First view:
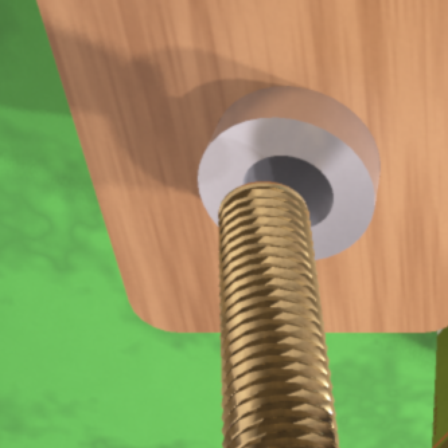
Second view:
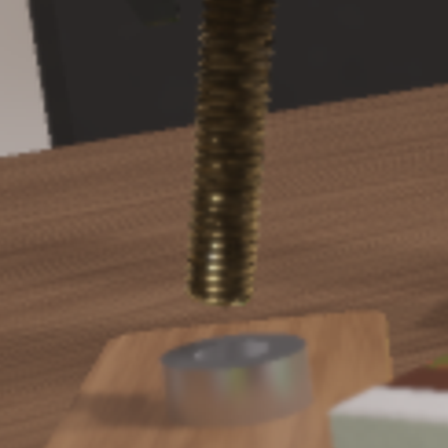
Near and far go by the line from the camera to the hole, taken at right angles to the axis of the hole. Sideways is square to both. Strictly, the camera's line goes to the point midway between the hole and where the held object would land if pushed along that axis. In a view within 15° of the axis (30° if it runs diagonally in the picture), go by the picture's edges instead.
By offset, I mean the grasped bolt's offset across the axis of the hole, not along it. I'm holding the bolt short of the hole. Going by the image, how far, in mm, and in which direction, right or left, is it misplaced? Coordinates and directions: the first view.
1.9 mm, left

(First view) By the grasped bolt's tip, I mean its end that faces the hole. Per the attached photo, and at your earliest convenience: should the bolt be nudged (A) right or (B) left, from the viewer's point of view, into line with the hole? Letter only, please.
A

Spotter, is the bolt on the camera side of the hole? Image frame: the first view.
Yes

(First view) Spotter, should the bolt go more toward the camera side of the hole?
No

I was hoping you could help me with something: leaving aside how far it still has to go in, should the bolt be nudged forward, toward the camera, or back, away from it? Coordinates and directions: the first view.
back

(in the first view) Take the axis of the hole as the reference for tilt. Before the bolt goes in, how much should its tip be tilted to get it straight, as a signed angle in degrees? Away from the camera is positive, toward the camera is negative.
+2°

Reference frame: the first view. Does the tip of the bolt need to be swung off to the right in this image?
Yes.

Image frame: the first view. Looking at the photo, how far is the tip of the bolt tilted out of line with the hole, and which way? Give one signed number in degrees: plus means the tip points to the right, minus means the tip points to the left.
-13°
